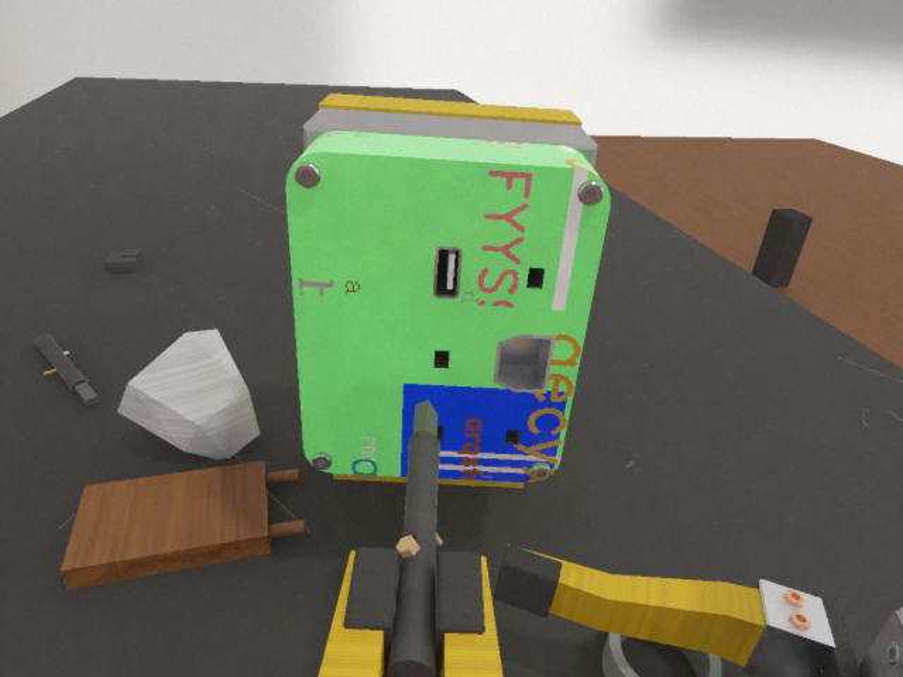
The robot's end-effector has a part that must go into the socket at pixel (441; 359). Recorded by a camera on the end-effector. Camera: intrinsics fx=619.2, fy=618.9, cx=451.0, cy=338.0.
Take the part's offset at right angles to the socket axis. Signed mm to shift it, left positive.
-4 mm

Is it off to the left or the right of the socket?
left

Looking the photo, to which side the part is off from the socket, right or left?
Left

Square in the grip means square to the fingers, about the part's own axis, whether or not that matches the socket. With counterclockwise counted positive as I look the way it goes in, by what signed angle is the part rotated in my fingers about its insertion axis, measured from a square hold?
29.3°

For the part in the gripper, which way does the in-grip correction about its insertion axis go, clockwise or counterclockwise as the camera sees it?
clockwise

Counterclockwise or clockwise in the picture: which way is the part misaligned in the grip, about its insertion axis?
counterclockwise

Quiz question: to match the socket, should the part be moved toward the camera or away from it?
Toward it

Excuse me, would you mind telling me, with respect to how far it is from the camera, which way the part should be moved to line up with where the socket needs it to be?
Nearer the camera

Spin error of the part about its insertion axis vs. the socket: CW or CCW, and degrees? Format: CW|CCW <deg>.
CCW 29.3

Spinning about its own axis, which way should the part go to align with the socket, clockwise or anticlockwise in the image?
It should go clockwise.

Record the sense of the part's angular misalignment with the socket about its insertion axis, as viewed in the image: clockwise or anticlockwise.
anticlockwise
